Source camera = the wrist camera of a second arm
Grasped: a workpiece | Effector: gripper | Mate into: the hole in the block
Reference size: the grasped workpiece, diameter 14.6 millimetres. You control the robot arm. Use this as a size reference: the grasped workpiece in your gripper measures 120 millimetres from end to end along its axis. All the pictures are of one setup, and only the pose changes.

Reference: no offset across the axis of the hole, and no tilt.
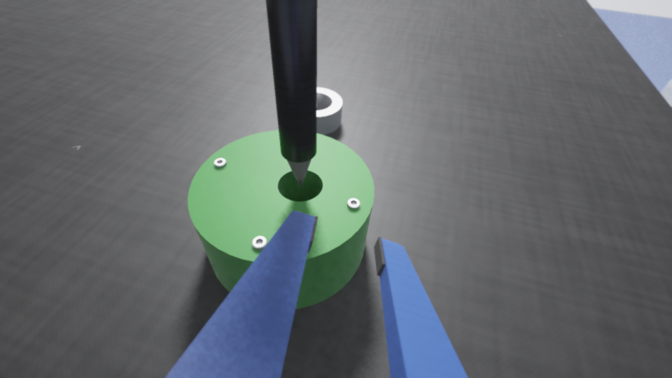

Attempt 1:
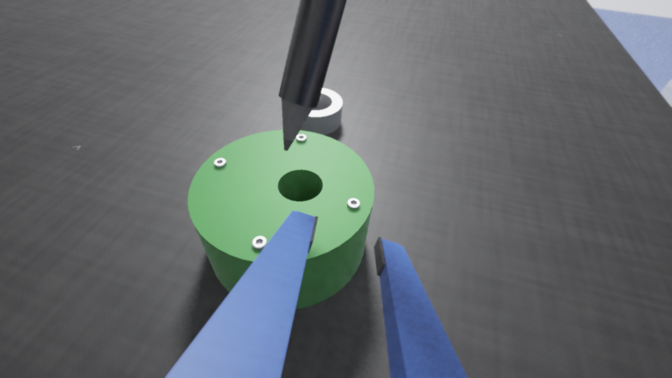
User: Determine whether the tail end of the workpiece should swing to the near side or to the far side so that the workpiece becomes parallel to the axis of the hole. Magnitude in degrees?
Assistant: Near side, 19.8°
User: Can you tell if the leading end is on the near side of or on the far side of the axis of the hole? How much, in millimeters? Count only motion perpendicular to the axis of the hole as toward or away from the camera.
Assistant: Near side, 4 mm
